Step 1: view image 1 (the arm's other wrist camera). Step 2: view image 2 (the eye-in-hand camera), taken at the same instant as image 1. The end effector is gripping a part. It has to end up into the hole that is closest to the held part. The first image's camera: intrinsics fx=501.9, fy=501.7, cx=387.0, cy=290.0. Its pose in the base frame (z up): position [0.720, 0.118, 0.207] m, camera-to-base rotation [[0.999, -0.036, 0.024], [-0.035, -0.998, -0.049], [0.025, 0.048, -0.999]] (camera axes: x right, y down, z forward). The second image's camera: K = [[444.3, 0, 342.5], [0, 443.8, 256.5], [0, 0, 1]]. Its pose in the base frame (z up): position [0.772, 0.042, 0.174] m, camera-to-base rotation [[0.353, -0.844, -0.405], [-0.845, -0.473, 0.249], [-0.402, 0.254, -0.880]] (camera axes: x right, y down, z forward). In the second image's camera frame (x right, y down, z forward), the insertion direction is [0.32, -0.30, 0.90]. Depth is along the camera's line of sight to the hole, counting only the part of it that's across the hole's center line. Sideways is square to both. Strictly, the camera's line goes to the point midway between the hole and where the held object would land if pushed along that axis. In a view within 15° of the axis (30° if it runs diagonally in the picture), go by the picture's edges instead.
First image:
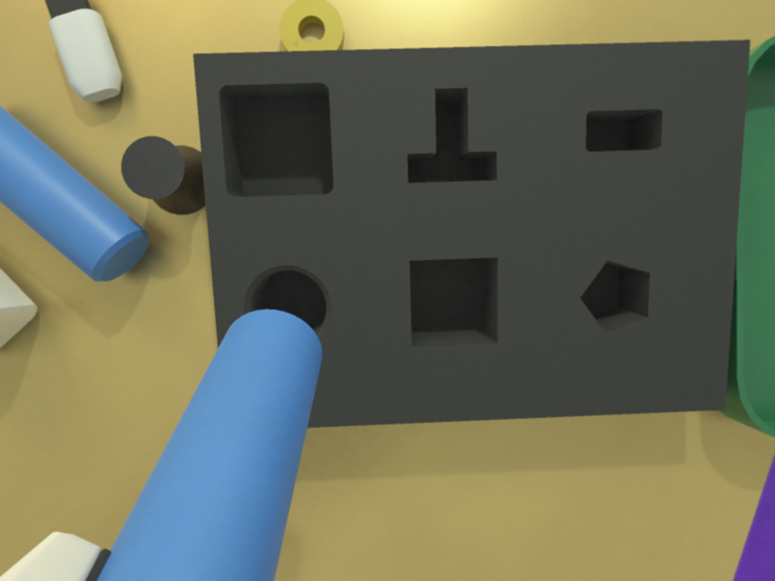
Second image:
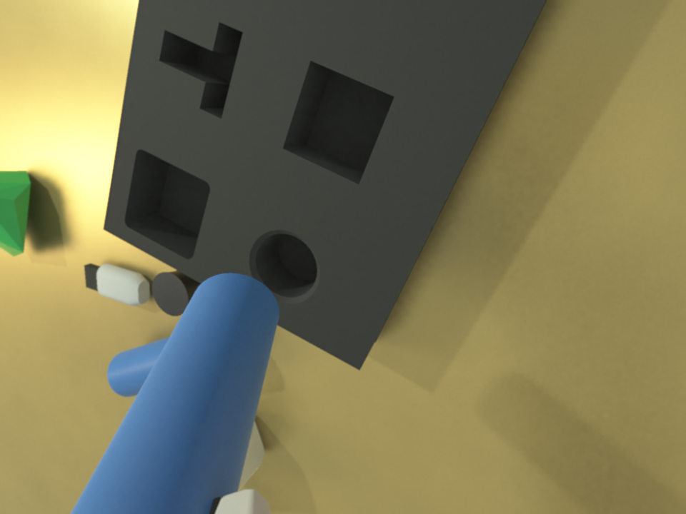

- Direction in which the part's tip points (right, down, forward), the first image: [0.01, -0.48, 0.88]
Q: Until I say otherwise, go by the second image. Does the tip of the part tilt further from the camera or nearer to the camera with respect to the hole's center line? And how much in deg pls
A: 7.4° further
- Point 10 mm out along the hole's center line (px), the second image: (272, 276)
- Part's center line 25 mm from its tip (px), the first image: (252, 409)
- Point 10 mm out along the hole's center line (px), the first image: (282, 314)
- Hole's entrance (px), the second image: (283, 267)
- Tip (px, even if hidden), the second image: (237, 306)
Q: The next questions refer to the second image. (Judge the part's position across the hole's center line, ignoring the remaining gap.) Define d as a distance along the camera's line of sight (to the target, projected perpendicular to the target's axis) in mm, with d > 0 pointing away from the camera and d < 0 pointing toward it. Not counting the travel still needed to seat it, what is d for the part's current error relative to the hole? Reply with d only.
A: -4.4
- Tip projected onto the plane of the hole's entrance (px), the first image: (297, 317)
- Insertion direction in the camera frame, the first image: [-0.03, -0.15, 0.99]
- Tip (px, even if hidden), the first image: (275, 347)
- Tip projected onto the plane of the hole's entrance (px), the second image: (293, 264)
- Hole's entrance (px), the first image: (287, 308)
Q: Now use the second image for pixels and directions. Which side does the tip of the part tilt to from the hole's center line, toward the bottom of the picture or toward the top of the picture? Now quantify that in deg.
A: 18.9° up
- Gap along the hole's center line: 0.0414 m
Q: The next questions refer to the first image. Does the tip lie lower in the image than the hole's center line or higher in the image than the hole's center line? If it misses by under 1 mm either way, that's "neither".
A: Lower
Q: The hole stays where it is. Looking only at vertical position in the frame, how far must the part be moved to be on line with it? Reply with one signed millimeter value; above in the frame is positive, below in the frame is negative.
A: +3.1 mm
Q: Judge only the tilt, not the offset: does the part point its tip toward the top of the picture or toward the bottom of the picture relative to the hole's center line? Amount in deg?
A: 20.1° up
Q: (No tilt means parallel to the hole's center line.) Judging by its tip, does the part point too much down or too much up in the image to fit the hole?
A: up
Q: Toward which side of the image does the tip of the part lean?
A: Right
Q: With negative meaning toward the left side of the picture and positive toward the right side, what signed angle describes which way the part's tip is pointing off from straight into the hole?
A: +2.3°
